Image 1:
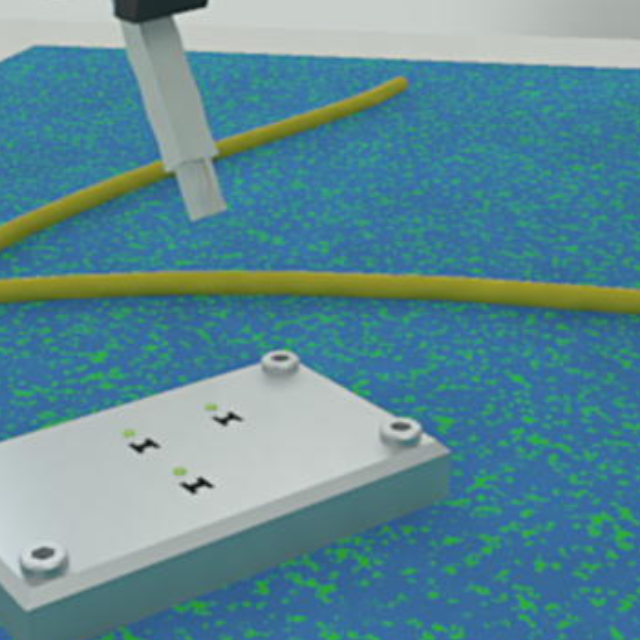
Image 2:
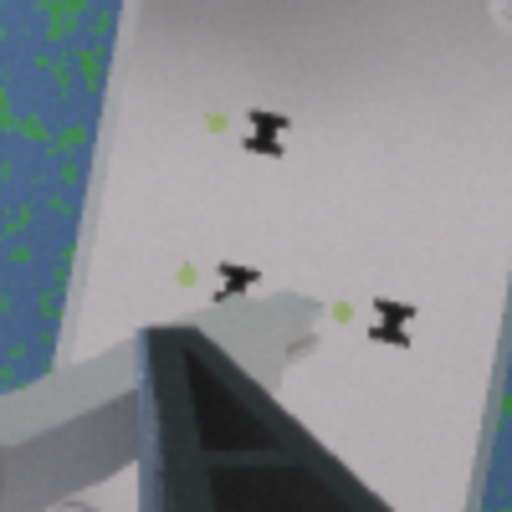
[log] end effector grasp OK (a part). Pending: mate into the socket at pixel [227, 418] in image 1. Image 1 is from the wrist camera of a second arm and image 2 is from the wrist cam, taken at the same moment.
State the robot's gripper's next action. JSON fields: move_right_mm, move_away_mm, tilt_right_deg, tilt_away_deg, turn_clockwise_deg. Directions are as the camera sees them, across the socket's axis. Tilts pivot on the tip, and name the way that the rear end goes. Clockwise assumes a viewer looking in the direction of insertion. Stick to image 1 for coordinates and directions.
{"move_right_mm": 1.5, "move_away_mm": 6.5, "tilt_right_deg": 16, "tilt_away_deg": -23, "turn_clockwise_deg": 1}
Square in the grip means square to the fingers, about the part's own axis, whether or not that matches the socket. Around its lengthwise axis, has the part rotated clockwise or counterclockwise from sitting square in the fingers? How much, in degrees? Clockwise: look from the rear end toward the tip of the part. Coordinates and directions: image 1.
Unclear from this view: somewhere between 17° clockwise and 13° counterclockwise. A closer look or another angle would help.
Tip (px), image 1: [208, 215]
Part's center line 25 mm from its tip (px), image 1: [151, 36]
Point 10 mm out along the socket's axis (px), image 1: [225, 360]
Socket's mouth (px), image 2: [266, 133]
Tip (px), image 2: [303, 318]
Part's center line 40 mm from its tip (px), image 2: [13, 456]
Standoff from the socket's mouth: 34.9 mm
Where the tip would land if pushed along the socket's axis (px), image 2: [305, 192]
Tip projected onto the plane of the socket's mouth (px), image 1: [218, 438]
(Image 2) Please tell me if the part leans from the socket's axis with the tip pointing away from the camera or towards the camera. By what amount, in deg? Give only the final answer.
Away, 2°
